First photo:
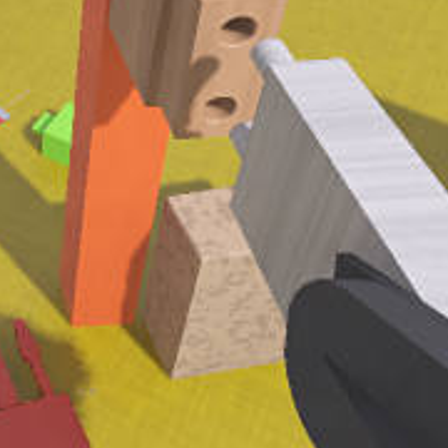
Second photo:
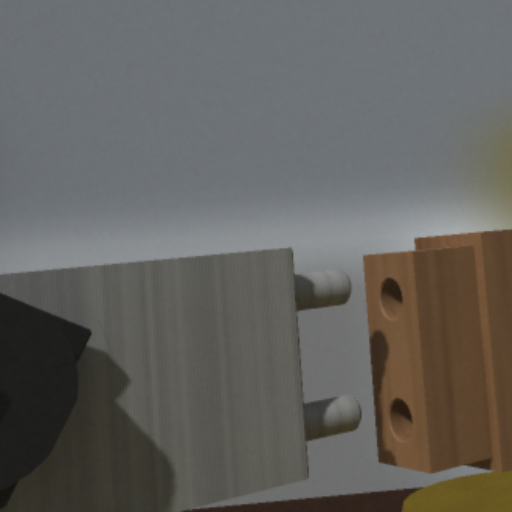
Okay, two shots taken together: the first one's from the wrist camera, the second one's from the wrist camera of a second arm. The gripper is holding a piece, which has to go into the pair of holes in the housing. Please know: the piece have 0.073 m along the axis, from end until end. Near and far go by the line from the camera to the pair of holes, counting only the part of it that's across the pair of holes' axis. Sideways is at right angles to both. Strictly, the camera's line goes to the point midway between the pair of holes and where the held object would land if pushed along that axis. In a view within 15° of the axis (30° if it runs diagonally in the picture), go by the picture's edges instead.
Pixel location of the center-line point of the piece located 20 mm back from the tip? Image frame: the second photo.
x=220, y=370

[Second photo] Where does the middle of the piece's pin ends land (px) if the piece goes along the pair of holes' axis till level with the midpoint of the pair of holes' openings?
x=396, y=341

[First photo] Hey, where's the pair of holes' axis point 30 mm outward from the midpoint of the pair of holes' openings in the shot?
x=305, y=202

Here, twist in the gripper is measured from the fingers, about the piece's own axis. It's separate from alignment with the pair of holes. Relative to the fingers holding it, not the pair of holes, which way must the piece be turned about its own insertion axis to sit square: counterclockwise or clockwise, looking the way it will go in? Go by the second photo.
Clockwise

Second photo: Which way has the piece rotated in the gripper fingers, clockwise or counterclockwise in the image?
Counterclockwise

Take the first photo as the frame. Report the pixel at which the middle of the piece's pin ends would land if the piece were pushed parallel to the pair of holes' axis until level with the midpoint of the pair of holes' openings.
x=234, y=60

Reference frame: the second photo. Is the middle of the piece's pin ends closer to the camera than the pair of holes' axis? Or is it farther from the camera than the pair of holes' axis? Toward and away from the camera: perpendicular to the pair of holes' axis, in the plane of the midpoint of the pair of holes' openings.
closer

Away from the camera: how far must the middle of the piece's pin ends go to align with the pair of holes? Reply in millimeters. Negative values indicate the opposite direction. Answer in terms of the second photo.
1

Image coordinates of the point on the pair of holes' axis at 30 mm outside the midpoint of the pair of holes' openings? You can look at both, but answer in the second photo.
x=207, y=392

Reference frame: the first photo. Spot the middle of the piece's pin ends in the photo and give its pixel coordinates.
x=253, y=91

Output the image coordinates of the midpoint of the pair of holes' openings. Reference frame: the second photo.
x=395, y=359

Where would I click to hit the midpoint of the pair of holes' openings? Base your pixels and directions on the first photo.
x=228, y=72

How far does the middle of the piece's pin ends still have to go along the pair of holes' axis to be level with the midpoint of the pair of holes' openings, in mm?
8 mm

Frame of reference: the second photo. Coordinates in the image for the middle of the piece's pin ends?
x=349, y=348

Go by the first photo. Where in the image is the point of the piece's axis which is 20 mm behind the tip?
x=307, y=181
